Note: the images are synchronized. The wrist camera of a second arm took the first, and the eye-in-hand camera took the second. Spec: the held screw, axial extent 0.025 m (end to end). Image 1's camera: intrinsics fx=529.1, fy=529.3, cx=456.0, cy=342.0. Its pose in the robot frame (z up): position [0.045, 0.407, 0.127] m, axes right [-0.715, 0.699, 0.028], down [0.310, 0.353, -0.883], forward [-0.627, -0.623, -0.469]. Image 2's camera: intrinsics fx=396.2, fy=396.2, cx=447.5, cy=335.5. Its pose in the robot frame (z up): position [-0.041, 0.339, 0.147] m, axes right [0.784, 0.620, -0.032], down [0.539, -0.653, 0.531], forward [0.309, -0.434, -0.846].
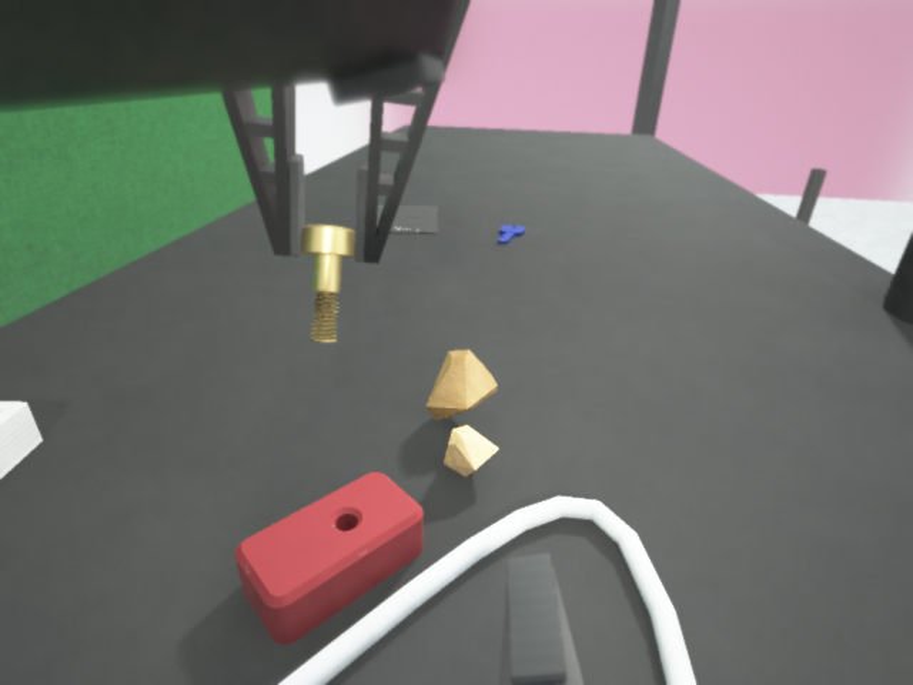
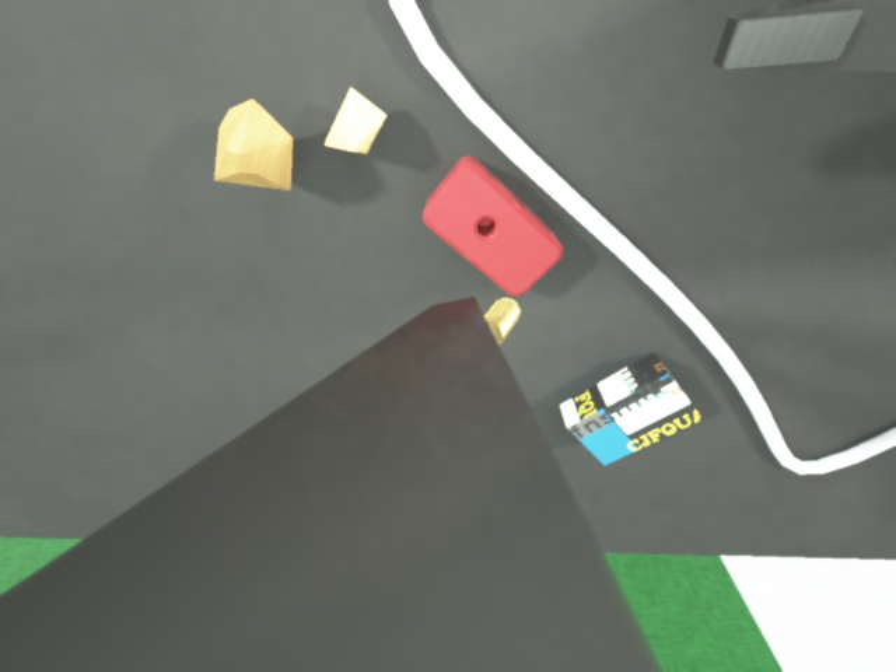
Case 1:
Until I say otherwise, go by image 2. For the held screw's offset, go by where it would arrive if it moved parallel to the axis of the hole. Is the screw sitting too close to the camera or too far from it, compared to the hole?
Too far
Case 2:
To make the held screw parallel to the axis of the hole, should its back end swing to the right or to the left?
right
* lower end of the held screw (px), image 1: [323, 341]
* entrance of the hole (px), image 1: [346, 519]
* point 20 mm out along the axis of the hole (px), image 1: [340, 462]
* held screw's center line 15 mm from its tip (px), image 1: [327, 273]
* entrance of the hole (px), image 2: [486, 228]
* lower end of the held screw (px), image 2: [507, 309]
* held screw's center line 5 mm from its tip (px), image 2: [499, 320]
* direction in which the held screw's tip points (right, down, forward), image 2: [0.44, -0.48, 0.76]
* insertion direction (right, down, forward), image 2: [0.03, -0.53, 0.85]
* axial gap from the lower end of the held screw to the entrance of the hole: 56 mm
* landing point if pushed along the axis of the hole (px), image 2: [491, 230]
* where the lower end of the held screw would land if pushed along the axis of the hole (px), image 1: [342, 523]
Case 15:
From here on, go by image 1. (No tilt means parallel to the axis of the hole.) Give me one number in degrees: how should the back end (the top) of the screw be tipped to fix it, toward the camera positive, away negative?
+22.6°
